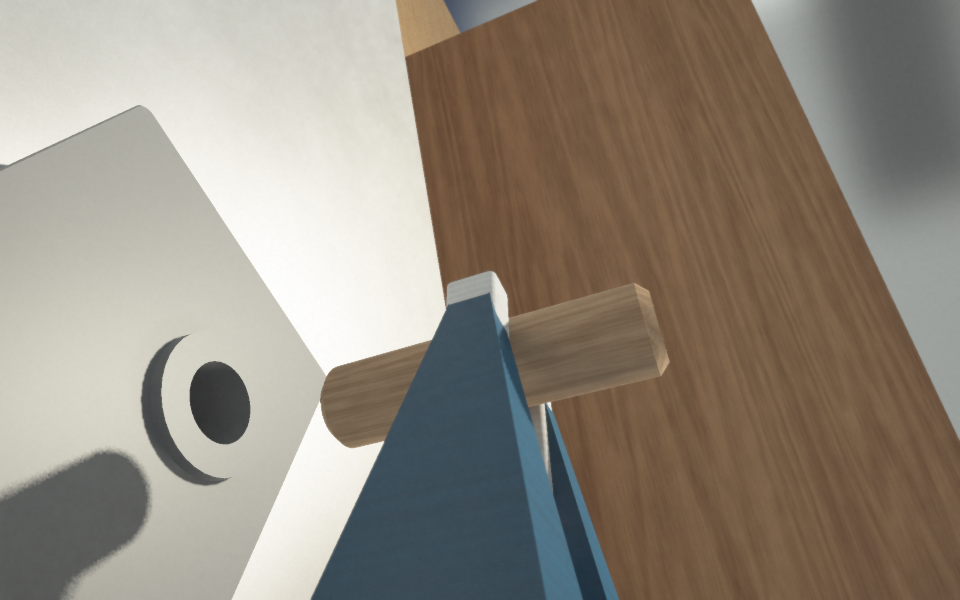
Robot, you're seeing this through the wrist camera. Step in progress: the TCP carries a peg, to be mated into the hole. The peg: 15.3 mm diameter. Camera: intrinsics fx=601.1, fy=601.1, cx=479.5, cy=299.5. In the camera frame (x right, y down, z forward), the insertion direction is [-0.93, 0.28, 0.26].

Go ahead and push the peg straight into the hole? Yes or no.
No. Shift the peg 7 mm up in the image and 2 mm away from the camera. Then guide it straight in.
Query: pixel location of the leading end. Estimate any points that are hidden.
(338, 408)
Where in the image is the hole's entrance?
(221, 402)
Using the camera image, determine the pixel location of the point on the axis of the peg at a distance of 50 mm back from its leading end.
(603, 340)
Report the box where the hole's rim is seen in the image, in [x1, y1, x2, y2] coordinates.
[189, 361, 250, 444]
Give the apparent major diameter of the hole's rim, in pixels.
84 px
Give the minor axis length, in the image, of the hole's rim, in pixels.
59 px
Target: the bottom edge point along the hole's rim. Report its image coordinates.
(231, 443)
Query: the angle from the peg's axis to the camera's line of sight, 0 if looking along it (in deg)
59°
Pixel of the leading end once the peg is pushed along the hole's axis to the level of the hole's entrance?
(225, 439)
